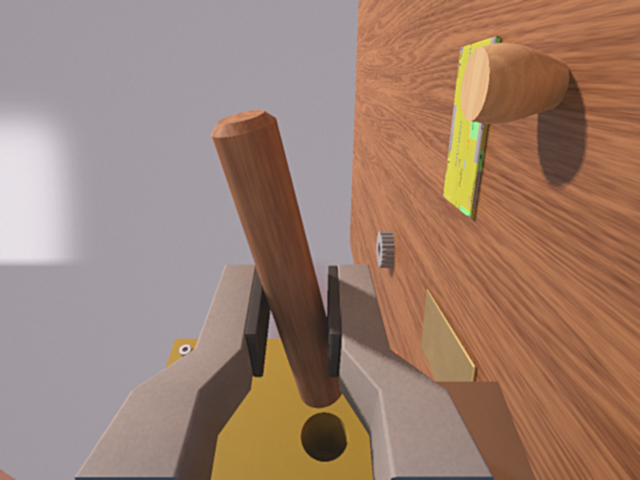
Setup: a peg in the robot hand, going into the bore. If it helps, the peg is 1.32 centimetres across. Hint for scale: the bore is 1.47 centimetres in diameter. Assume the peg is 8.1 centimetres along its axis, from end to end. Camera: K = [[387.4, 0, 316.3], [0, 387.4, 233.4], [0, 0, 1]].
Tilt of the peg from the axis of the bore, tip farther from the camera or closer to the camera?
Closer
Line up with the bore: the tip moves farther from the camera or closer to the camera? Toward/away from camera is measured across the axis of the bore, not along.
Closer
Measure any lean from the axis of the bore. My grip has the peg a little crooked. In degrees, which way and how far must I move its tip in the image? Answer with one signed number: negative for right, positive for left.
12°
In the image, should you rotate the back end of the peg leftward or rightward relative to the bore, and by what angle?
Rightward, 12°
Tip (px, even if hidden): [322, 392]
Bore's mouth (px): [324, 435]
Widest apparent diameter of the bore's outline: 50 px
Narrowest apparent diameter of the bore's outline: 48 px
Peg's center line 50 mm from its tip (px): [280, 251]
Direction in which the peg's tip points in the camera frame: [0.20, 0.86, 0.48]
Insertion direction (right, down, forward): [0.00, 0.76, 0.65]
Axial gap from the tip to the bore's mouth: 14.4 mm
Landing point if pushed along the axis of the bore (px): [322, 415]
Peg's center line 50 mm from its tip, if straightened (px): [325, 274]
